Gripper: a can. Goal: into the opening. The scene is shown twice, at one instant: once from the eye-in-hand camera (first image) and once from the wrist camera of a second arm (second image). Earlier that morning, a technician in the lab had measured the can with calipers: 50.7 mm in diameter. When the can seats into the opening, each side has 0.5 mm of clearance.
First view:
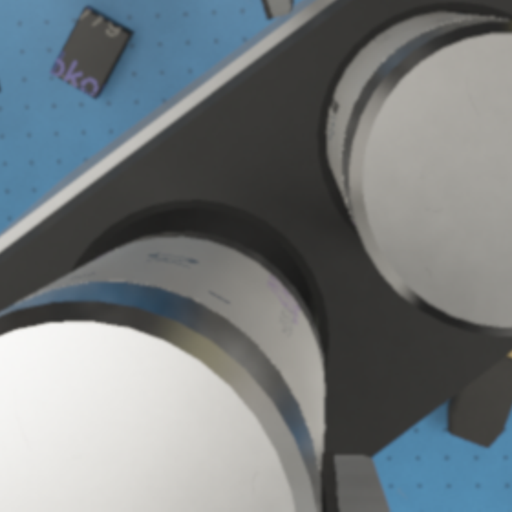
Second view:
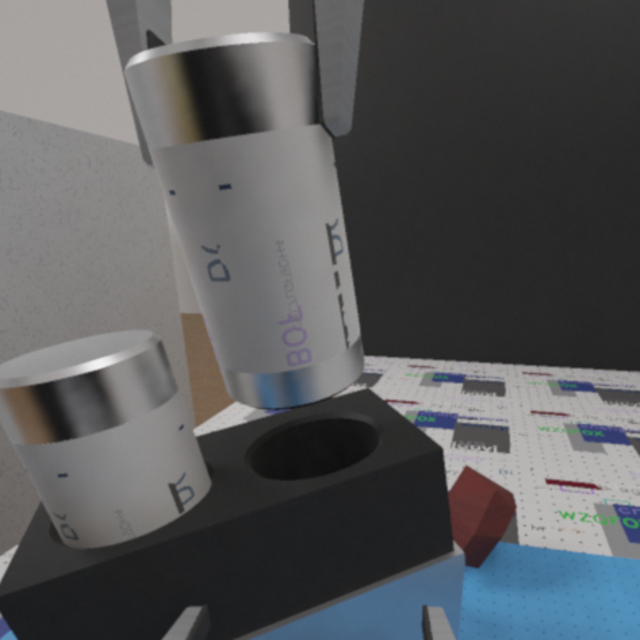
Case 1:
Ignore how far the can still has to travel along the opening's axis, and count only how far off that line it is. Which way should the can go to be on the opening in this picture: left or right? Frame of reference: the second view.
right
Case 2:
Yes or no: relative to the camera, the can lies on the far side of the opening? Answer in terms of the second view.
No
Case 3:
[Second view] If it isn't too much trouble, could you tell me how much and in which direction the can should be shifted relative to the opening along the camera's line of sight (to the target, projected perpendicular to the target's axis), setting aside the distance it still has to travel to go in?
1.0 mm away from the camera
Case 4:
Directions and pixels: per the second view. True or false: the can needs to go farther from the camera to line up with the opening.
True
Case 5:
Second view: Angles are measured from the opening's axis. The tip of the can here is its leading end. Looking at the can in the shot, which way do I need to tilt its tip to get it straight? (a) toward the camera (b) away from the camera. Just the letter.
a
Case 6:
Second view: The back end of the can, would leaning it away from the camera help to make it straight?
Yes
